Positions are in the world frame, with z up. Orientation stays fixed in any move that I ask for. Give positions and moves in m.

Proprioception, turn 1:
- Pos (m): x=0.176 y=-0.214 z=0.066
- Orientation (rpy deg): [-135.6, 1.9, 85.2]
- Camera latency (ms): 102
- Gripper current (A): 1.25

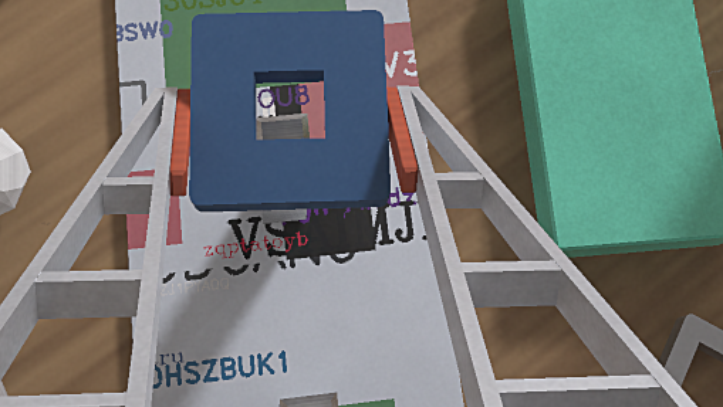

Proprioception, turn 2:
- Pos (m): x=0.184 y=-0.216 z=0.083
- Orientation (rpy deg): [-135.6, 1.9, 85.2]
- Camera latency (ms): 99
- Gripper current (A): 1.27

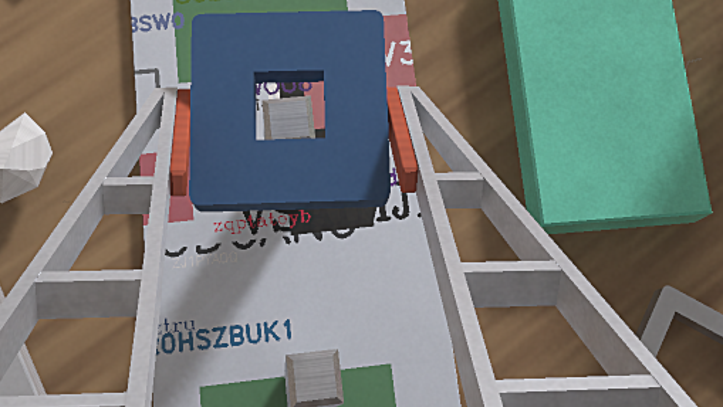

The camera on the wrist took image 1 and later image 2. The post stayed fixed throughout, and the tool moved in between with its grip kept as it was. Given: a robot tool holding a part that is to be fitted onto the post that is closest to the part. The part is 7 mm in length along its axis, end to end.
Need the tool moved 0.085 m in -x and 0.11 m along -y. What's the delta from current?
x=-0.085 y=-0.110 z=0.000
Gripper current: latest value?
1.27 A
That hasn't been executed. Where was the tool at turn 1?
x=0.176 y=-0.214 z=0.066
